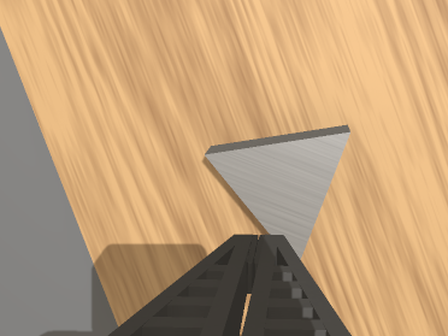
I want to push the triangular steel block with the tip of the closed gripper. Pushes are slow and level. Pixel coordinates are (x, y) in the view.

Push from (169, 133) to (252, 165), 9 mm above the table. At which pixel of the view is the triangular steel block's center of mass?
(284, 179)

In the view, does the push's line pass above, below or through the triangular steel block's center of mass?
Through it

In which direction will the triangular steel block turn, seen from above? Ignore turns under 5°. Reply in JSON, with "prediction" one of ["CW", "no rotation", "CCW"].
{"prediction": "no rotation"}
